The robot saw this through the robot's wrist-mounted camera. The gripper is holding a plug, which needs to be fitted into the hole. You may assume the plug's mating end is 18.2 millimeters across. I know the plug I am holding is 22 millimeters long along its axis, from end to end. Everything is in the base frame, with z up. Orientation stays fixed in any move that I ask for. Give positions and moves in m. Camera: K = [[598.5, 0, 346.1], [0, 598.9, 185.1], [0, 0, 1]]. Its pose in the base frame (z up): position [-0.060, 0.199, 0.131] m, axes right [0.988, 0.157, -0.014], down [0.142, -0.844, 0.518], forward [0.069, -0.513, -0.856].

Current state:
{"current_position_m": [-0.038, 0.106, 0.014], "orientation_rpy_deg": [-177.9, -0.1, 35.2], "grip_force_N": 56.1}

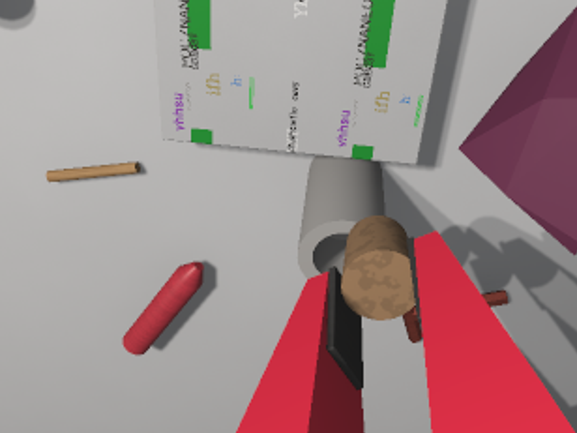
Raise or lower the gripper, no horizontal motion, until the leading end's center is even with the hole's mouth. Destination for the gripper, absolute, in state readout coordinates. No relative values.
[-0.038, 0.106, 0.000]
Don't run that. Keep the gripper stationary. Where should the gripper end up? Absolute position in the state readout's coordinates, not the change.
[-0.038, 0.106, 0.014]
